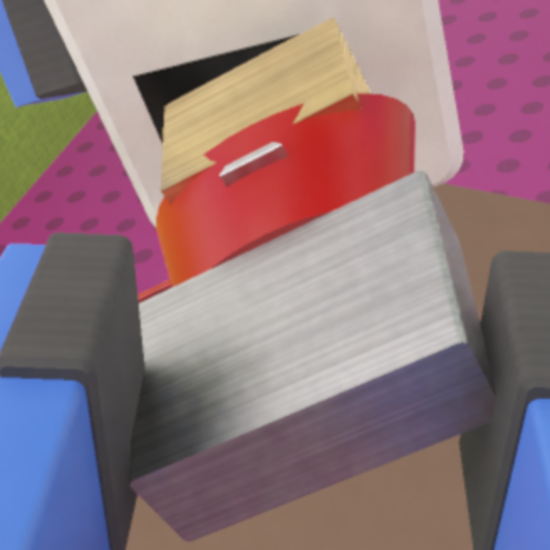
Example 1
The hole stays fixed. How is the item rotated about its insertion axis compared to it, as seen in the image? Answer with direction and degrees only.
counterclockwise 12 degrees

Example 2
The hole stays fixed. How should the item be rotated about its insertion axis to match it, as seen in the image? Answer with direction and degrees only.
clockwise 12 degrees

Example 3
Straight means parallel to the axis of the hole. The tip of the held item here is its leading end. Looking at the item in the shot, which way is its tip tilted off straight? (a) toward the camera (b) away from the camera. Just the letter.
b

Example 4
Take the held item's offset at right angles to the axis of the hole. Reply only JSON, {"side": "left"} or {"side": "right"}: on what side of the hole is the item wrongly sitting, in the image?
{"side": "right"}

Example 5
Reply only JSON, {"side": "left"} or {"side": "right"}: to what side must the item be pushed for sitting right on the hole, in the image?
{"side": "left"}

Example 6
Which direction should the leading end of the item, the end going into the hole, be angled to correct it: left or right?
right

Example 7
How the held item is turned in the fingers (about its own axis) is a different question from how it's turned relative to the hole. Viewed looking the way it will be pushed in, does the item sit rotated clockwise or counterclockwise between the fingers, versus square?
counterclockwise

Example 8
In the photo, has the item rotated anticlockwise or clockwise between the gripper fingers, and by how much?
It has rotated 29° anticlockwise between the fingers.

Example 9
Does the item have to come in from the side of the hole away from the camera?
No

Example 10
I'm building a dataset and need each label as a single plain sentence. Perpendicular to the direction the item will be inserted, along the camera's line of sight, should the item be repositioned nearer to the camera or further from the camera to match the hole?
It should be repositioned further from the camera.

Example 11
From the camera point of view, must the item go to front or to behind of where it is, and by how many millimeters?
To behind, 4.4 mm
